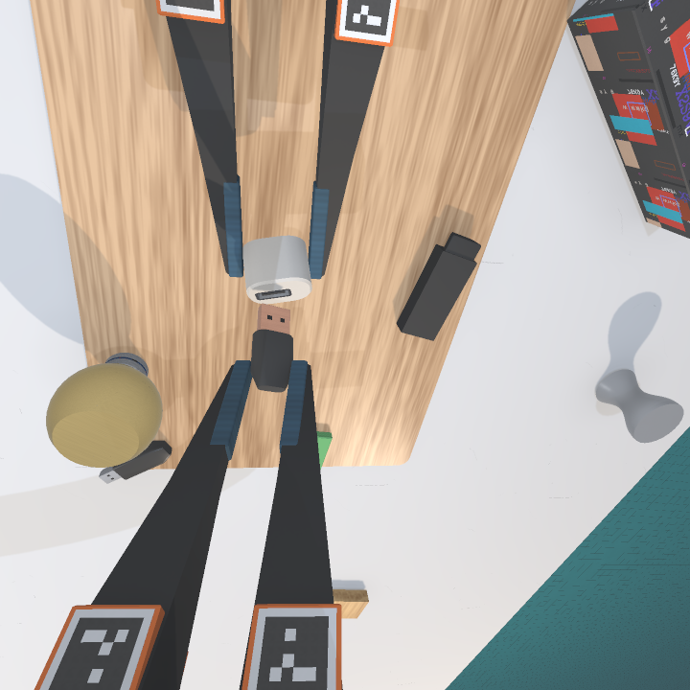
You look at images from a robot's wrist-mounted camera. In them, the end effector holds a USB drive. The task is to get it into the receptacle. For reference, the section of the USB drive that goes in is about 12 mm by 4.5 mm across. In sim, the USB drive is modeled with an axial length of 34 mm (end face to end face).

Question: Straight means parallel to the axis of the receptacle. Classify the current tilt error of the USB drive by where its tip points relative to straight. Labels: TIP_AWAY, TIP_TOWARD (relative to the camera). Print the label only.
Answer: TIP_AWAY
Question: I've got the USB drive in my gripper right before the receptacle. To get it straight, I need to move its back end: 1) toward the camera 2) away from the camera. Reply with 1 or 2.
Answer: 2
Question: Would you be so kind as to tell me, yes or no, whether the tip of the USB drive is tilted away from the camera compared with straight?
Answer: Yes
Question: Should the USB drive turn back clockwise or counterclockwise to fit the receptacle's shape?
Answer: counterclockwise
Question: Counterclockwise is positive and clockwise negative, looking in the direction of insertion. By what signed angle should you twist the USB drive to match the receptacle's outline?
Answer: +29.9°
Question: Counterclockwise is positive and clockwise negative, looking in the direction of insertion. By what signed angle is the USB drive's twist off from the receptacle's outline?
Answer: -29.9°
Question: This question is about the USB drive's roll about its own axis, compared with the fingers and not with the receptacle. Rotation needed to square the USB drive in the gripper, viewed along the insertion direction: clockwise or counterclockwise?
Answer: Counterclockwise
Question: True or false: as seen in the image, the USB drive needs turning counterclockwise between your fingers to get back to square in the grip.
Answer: True
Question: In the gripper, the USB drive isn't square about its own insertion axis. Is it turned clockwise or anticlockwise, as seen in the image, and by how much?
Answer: clockwise, 29.5°
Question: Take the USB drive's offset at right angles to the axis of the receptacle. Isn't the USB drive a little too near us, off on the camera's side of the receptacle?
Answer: Yes
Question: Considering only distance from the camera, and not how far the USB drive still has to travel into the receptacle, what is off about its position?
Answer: It is too close to the camera
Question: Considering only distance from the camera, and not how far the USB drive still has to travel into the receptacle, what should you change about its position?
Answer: Move it farther from the camera
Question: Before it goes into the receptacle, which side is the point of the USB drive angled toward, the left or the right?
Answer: It's angled toward the right.
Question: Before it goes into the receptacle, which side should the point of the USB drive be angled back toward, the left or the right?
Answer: It should be angled back toward the left.
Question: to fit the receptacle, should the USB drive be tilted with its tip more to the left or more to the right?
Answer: left
